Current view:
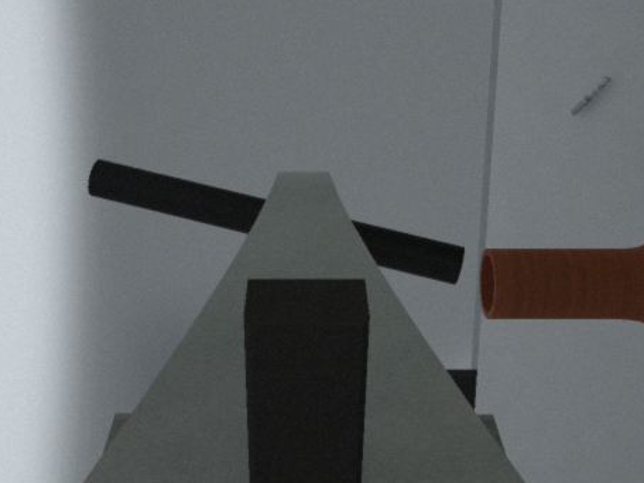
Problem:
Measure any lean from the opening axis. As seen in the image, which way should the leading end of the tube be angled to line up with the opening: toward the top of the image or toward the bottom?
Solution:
top

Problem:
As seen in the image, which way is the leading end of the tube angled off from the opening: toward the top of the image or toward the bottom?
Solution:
bottom

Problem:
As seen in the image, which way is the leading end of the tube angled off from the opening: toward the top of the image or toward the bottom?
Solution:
bottom

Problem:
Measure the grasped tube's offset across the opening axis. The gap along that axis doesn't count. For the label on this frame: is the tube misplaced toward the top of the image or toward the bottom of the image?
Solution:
Top

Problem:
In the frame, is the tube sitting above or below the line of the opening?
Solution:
Above

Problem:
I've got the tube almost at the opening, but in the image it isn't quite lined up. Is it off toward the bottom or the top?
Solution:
top

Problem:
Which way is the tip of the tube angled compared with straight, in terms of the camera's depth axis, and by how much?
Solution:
Toward the camera, 3.4°

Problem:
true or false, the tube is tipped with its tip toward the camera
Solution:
true

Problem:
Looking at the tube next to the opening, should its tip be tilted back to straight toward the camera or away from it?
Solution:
Its tip should be tilted back away from the camera.

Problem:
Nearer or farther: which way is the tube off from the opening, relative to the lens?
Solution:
Farther

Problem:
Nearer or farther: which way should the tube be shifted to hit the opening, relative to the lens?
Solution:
Nearer
